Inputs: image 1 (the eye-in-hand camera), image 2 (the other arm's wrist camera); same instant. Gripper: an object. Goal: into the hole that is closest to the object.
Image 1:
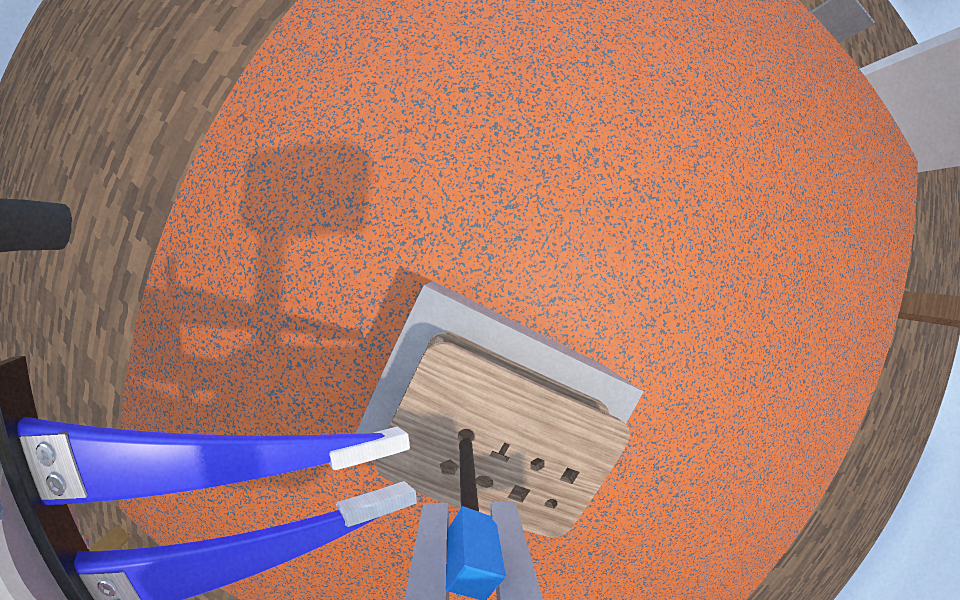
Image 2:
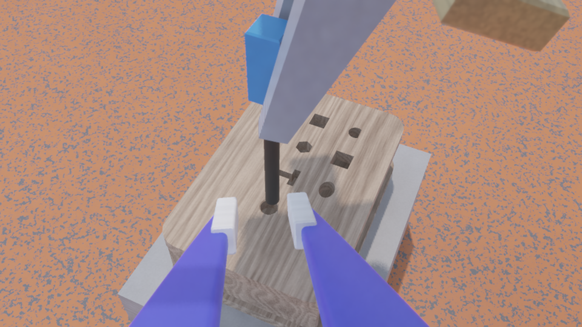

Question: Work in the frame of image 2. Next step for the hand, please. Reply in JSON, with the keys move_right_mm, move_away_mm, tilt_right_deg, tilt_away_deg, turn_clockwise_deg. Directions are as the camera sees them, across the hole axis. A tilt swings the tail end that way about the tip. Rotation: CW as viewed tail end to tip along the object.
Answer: {"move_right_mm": -1.2, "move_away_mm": 0.3, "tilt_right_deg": 0, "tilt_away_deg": 0, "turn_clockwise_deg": 0}
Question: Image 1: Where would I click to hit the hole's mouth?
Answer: [466, 436]
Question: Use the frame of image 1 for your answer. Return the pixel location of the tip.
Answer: [465, 443]
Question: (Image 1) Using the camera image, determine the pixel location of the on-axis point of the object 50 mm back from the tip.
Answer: [471, 525]
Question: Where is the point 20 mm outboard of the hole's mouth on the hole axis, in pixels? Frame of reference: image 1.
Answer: [467, 461]
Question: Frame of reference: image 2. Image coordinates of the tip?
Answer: [272, 200]
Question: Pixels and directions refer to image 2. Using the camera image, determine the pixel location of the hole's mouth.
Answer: [269, 206]
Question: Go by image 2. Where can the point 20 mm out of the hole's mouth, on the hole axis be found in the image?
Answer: [268, 171]
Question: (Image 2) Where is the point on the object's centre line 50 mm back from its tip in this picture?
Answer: [271, 93]
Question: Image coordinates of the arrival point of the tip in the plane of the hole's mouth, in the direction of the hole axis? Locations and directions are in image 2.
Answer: [272, 207]
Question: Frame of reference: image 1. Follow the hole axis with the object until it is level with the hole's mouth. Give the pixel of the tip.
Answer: [465, 439]
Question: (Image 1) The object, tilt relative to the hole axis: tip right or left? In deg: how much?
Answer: 0°
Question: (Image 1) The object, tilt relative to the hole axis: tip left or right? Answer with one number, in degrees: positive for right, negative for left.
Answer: 0
